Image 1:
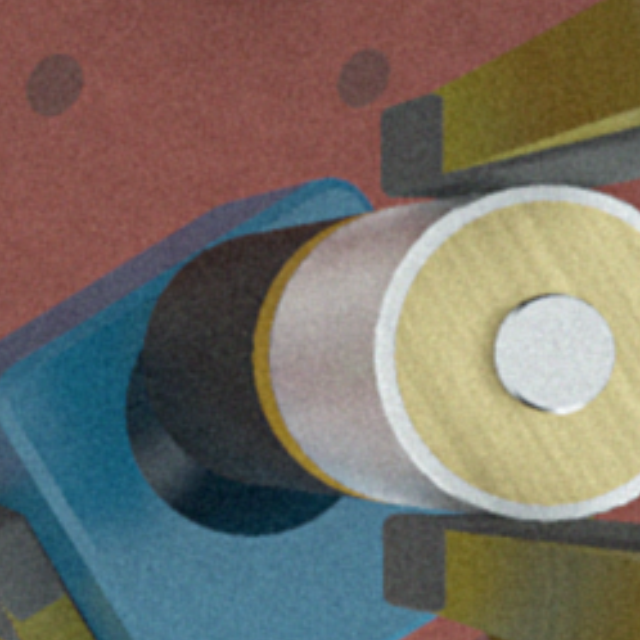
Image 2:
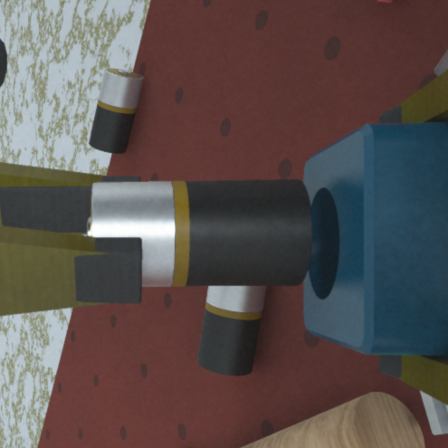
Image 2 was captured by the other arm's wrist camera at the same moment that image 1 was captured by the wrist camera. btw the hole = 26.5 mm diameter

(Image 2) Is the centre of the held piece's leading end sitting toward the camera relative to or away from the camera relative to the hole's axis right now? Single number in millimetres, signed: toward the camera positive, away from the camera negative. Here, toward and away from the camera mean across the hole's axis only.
-4.8
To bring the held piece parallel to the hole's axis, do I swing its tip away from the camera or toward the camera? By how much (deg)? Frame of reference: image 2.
toward, 1°
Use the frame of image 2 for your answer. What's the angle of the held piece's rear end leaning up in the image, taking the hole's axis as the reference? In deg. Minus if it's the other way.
0
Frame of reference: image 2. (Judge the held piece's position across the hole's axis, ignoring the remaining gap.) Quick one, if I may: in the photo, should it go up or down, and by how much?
Down, 2.7 mm
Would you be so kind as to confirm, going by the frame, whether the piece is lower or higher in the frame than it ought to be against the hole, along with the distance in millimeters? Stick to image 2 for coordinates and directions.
Higher, 2.7 mm
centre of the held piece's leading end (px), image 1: [267, 358]
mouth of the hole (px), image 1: [250, 411]
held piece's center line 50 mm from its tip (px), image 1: [548, 353]
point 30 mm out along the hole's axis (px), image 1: [391, 413]
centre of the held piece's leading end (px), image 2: [297, 232]
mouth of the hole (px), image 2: [321, 243]
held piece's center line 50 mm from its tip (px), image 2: [93, 234]
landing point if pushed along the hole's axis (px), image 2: [315, 232]
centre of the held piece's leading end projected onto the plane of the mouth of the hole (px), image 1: [250, 359]
